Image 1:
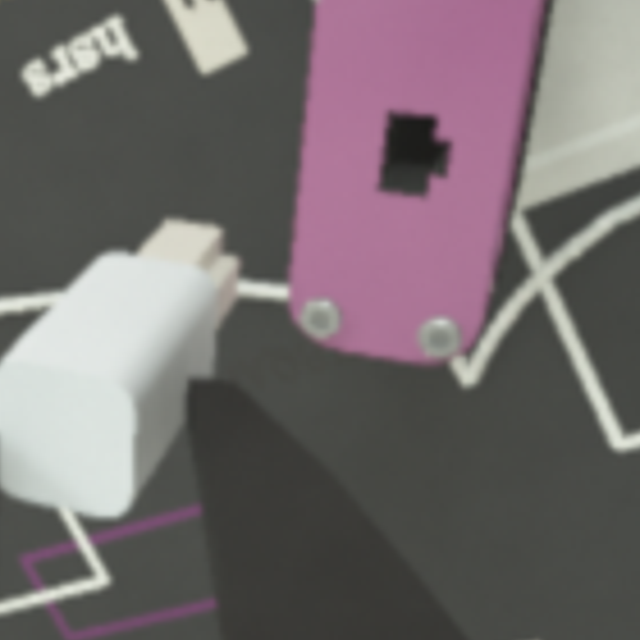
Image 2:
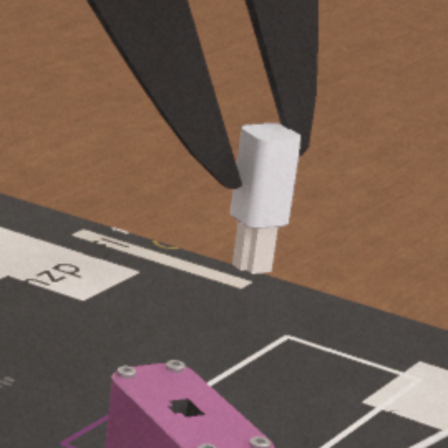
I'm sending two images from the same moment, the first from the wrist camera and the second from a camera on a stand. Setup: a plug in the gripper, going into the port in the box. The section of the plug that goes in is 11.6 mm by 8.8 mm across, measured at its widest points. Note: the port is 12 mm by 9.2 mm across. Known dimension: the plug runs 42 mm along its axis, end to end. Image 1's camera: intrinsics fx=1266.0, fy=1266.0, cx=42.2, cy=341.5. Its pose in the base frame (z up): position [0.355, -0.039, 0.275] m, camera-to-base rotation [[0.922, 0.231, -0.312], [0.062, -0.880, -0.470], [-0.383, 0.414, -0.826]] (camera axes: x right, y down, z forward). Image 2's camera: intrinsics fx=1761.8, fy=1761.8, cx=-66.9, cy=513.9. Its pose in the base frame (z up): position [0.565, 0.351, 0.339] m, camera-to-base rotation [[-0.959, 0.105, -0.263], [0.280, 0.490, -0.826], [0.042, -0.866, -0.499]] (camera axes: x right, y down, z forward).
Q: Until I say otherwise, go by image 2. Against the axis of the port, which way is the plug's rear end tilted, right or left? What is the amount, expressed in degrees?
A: 0 degrees
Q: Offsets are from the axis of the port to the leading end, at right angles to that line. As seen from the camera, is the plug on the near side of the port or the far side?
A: far
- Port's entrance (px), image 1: [407, 154]
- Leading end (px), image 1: [192, 269]
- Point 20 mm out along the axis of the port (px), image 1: [384, 200]
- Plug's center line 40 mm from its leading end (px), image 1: [68, 430]
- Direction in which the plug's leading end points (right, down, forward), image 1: [0.38, -0.41, 0.83]
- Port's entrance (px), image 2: [187, 407]
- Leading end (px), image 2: [252, 266]
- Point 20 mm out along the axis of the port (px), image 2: [194, 349]
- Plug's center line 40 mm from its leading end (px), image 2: [270, 138]
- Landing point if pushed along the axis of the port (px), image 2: [233, 397]
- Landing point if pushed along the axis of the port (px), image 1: [278, 159]
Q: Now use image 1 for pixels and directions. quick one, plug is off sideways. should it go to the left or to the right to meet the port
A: to the right
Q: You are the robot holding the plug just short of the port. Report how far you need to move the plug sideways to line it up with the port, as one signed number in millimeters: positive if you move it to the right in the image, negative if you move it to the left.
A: +18.1 mm
